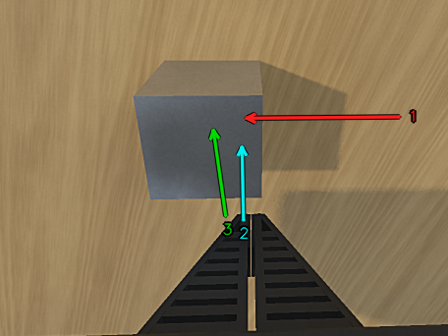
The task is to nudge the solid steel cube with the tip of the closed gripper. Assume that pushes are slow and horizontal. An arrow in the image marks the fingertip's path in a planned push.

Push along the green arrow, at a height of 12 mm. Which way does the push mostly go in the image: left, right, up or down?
up

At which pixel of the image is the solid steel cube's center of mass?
[209, 124]

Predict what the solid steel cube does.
It slides along with almost no turn.
